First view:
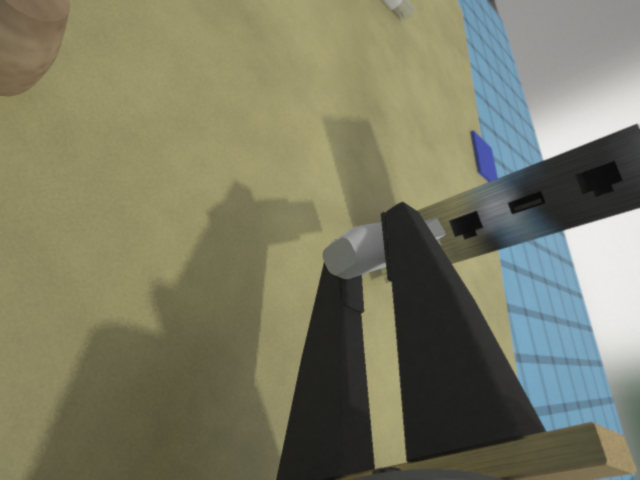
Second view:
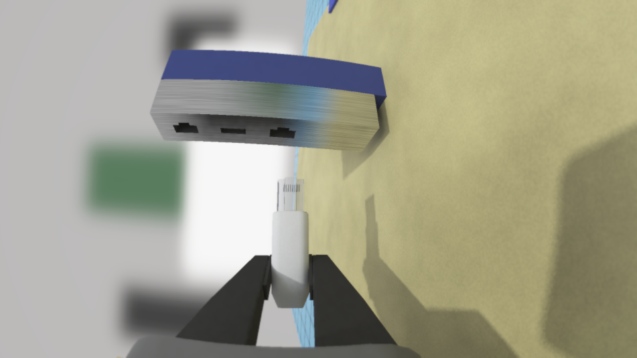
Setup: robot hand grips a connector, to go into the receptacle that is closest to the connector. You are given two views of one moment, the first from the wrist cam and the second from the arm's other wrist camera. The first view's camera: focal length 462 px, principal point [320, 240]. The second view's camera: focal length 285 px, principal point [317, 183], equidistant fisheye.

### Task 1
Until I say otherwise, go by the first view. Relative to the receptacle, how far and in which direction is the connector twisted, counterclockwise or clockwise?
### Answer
It's twisted 10° counterclockwise.
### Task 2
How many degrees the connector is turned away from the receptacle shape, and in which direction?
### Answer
10° counterclockwise
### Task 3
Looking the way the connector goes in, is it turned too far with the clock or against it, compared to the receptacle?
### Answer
Against it
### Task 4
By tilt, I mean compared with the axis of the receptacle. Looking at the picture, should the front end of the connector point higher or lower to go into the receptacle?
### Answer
higher
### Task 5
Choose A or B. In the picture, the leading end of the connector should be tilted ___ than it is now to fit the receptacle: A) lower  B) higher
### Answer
B
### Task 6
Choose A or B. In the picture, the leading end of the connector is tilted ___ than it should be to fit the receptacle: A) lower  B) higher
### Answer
A
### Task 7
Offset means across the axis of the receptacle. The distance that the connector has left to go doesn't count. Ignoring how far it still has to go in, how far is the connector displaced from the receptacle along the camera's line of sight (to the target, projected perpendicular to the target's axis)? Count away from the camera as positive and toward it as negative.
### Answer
+5 mm
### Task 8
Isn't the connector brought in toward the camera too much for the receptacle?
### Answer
No
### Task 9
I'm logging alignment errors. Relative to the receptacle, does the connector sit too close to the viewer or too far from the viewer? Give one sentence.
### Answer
It sits too far from the viewer.
